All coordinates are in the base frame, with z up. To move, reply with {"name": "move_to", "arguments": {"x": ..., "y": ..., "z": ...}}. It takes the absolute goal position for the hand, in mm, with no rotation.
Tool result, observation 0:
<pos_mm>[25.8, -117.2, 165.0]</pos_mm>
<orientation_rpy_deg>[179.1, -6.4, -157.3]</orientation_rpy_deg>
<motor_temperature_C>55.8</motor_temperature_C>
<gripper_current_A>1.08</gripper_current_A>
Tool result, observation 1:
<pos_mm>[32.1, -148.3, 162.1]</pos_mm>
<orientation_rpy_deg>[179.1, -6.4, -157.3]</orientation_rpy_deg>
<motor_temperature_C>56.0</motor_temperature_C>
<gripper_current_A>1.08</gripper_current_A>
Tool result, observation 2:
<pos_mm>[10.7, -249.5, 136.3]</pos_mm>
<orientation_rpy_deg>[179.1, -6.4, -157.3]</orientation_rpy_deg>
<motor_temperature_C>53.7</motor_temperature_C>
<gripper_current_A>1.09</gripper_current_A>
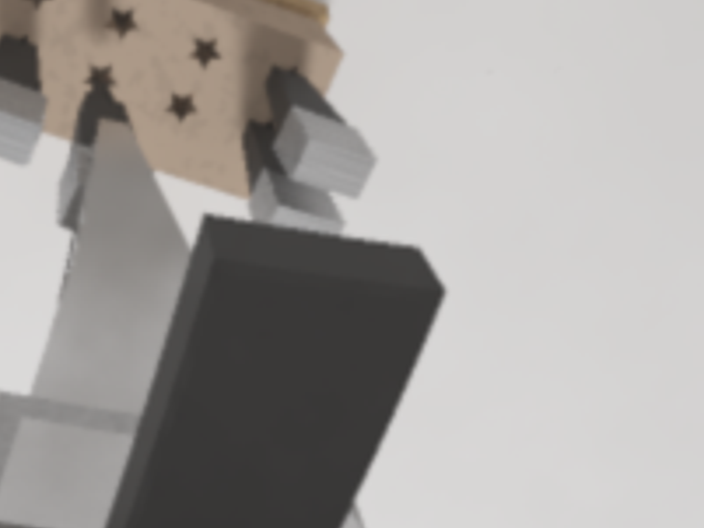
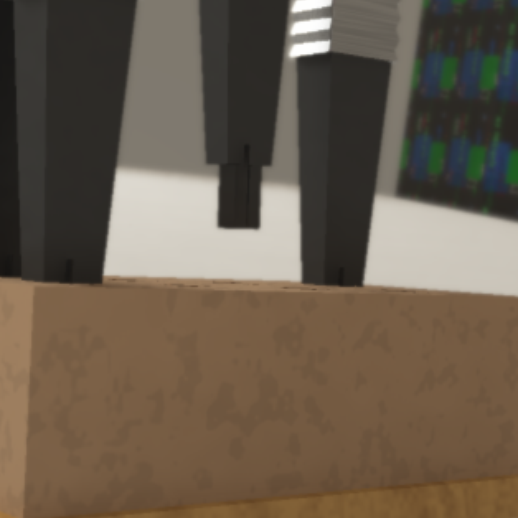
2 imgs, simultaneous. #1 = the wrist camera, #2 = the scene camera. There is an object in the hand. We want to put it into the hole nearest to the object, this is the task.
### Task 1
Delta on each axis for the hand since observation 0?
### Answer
[-15.1, -132.3, -28.7]
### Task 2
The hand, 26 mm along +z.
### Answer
{"name": "move_to", "arguments": {"x": 10.7, "y": -249.5, "z": 162.3}}
